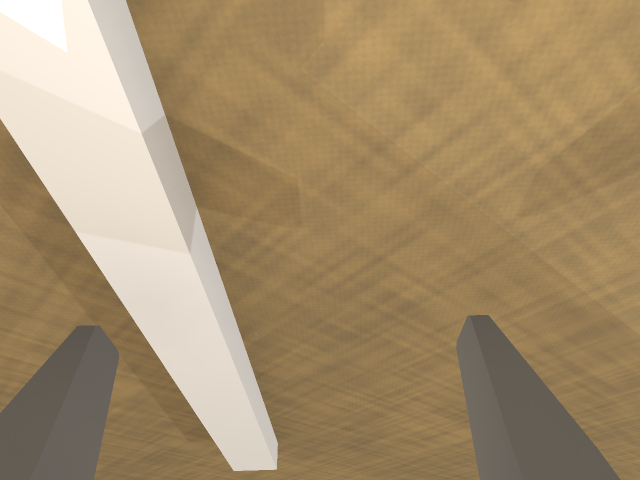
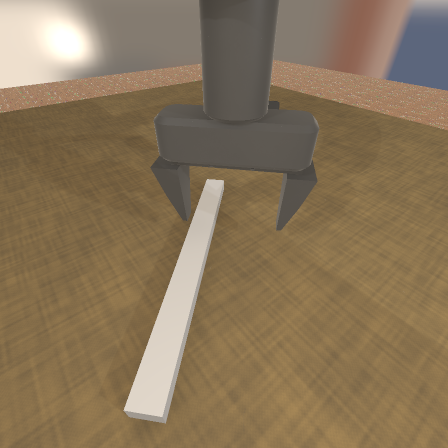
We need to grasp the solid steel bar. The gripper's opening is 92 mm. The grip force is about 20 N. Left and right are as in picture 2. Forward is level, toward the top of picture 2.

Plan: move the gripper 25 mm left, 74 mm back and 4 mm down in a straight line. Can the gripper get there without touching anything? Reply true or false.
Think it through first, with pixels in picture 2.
Path of the gripper's tip: [231, 221] to [203, 280]
Height above the table: 25 mm to 22 mm
Nothing is in the way.
Answer: true
